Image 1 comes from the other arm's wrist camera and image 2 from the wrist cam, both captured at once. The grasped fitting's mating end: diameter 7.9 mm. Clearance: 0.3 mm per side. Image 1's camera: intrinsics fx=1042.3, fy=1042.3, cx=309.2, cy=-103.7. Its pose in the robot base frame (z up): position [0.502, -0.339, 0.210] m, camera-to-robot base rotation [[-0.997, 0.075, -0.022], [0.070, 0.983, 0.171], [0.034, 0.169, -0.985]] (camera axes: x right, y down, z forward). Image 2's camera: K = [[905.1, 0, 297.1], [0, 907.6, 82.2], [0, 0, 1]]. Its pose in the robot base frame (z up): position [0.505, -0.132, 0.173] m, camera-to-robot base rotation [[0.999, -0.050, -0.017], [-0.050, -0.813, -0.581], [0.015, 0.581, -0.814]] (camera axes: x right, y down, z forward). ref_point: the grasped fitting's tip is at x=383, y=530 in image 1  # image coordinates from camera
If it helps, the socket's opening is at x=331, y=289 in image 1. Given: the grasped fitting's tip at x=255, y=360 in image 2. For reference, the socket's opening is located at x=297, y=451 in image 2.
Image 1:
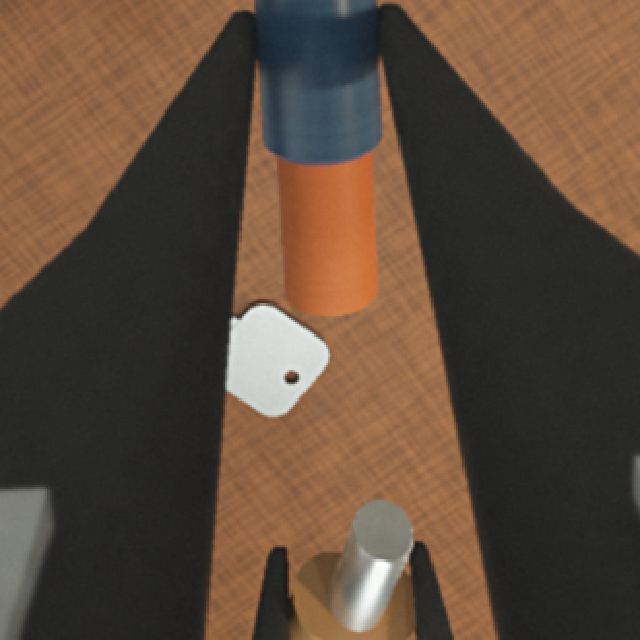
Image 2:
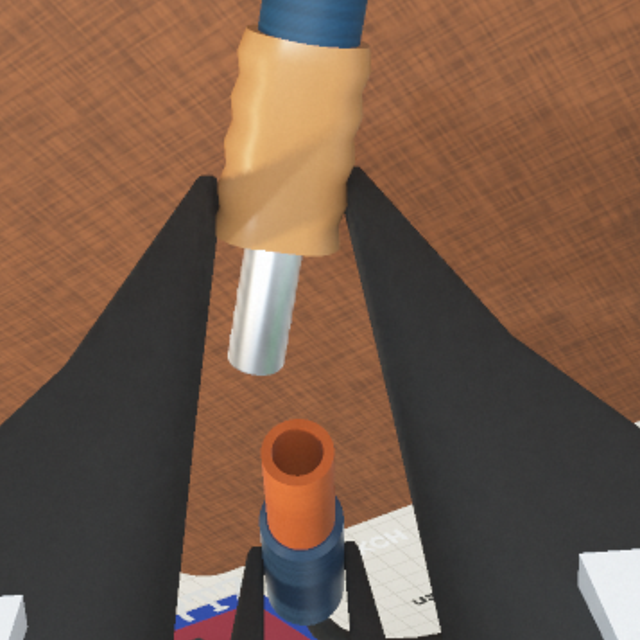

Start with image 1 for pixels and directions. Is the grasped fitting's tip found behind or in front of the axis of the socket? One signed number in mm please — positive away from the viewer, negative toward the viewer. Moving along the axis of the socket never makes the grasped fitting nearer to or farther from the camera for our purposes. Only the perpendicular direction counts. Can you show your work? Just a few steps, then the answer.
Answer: Image 1: leading end at x=383, y=530, socket at x=331, y=289
Image 2: leading end at x=255, y=360, socket at x=297, y=451
Let g be the gap along the axis, d the offset away from image 1's camera, and s the offset to the right in image 1
s ≈ 5.1 mm
In image 1 it looks 29.0 mm out along the axis: 0.86 g - 0.5 d + 0.01 s = 29.0
In image 2 it looks 11.9 mm out along the axis: 0.53 g + 0.85 d - 0.01 s = 11.9
Solving: g = 30.7 mm, d = -5.1 mm
So: -5.1
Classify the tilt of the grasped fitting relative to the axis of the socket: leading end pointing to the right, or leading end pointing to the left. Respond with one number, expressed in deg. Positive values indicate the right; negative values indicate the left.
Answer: 12
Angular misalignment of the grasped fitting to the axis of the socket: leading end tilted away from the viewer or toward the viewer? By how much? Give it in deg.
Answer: Toward, 23 deg
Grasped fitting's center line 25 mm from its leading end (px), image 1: x=348, y=620
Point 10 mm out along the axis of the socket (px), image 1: x=335, y=361
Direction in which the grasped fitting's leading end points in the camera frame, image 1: [0.16, -0.83, -0.54]
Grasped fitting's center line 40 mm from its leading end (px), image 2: x=301, y=80
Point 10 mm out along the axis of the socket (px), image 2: x=295, y=414
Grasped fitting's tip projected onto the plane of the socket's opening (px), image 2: x=267, y=483
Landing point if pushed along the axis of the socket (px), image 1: x=373, y=310
